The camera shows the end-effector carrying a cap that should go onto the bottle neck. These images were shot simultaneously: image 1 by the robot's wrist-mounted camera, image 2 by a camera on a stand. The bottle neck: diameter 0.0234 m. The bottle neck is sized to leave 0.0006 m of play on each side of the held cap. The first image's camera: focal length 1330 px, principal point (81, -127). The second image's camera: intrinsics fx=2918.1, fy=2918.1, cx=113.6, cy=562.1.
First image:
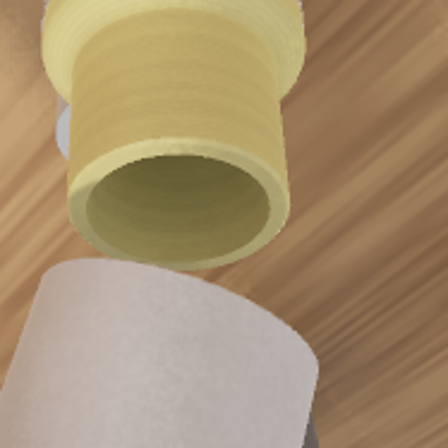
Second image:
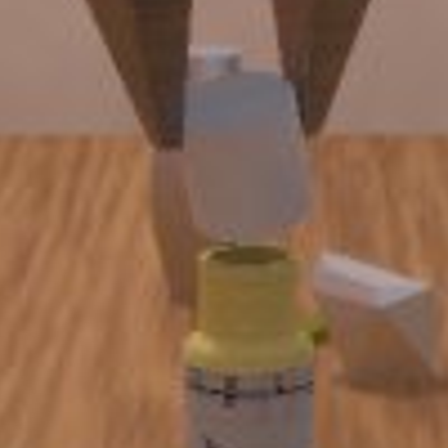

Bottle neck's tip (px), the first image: (177, 210)
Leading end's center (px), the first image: (176, 327)
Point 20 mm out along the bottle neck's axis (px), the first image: (183, 392)
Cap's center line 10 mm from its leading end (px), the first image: (148, 426)
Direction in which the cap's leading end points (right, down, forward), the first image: [0.32, -0.75, 0.59]
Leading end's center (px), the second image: (254, 210)
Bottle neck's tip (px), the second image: (248, 255)
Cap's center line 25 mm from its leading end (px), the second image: (235, 116)
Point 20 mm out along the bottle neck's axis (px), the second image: (248, 171)
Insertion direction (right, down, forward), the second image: [0.02, 0.95, 0.33]
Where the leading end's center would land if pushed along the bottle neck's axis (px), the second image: (254, 258)
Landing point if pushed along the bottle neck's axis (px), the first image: (174, 229)
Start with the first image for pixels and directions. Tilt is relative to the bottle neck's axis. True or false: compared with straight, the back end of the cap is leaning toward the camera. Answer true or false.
false
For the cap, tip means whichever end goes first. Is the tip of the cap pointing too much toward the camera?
Yes
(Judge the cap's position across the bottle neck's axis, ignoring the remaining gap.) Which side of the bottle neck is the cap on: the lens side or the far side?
the far side
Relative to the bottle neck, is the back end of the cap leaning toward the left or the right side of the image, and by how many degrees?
Toward the left side, 17.5 degrees
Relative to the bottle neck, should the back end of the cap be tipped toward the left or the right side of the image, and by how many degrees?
Toward the right side, 17.5 degrees
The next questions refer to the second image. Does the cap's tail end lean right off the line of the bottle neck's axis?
No
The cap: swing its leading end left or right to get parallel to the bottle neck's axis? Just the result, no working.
Left
